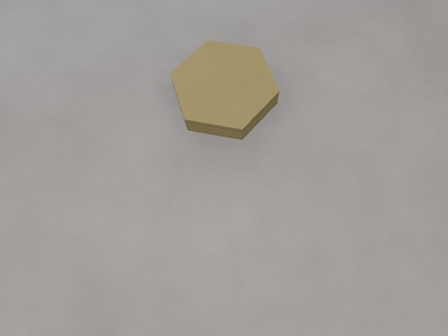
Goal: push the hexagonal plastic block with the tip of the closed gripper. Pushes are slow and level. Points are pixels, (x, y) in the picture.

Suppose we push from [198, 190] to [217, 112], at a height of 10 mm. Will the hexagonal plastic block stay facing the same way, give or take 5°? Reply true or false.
true
